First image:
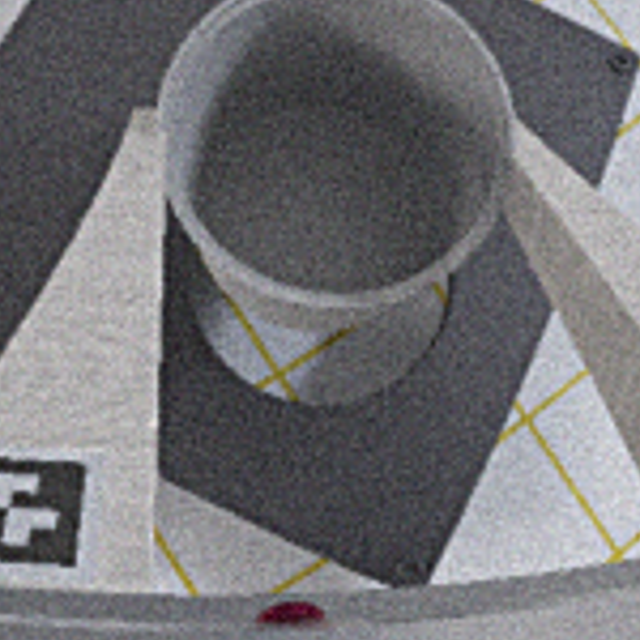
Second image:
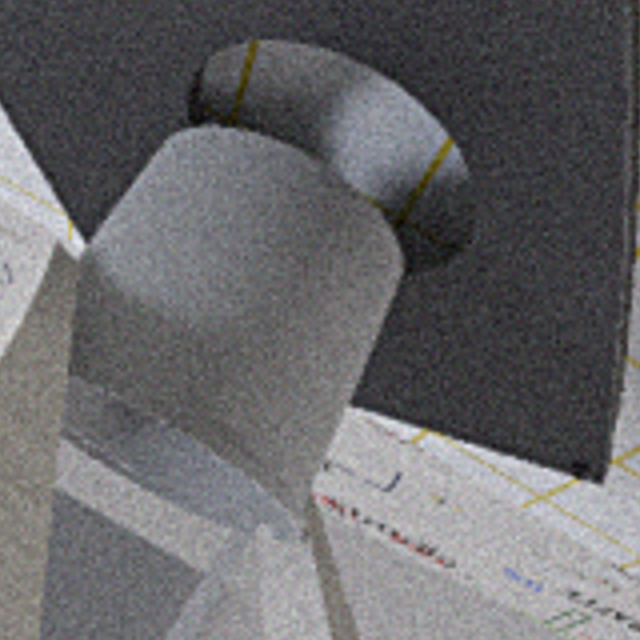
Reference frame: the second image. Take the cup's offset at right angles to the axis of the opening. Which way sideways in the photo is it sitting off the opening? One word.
left
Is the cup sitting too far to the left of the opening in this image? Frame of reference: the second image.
Yes
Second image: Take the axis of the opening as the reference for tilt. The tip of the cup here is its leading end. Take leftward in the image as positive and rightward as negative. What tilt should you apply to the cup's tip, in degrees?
-2.7°
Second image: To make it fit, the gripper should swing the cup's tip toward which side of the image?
Right
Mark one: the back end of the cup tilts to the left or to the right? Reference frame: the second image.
right
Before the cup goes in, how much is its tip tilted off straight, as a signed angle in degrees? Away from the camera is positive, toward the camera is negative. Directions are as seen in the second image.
-3.6°
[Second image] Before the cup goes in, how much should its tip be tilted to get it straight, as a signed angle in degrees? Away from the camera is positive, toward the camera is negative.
+3.6°
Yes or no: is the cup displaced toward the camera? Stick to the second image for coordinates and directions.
No
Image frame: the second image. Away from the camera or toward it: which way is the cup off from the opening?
away
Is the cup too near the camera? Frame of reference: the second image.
No
